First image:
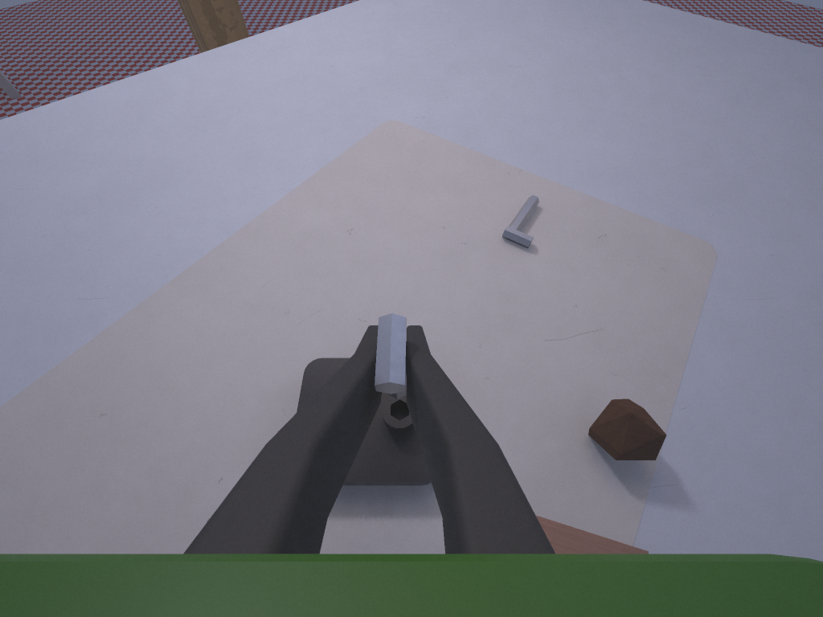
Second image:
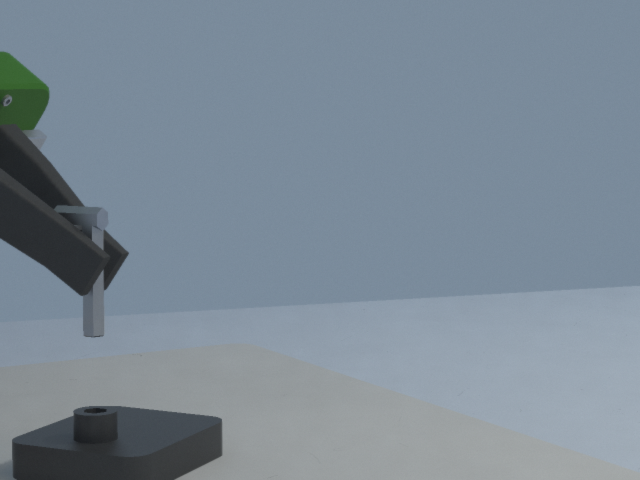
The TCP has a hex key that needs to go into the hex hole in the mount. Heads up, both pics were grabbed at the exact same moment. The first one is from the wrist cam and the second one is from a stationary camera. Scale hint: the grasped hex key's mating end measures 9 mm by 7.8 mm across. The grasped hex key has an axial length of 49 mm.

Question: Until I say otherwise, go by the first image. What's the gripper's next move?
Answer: It's lined up and straight, so guide it straight in.
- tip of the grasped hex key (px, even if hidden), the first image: (397, 388)
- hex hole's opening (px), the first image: (399, 409)
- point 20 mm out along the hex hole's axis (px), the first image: (398, 395)
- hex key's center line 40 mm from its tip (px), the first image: (393, 342)
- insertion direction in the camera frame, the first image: [0.00, 0.54, 0.84]
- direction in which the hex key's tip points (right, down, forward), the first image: [0.00, 0.54, 0.84]
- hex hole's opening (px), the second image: (95, 410)
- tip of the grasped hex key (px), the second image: (94, 335)
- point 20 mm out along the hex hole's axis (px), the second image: (94, 359)
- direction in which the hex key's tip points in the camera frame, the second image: [0.00, 0.99, 0.11]
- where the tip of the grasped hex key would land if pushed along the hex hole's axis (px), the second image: (95, 410)
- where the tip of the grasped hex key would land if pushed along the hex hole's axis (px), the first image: (399, 410)
